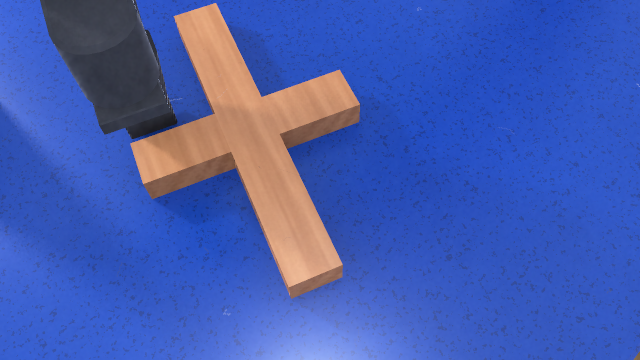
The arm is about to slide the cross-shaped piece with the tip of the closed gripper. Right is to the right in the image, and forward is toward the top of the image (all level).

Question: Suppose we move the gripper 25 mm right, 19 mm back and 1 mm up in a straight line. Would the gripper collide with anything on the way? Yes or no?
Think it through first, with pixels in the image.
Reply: Path of the gripper's tip: (150, 118) to (197, 150)
Height above the table: 5 mm to 7 mm
After 9 mm, a finger hits the cross-shaped piece at (142, 139).
Answer: Yes
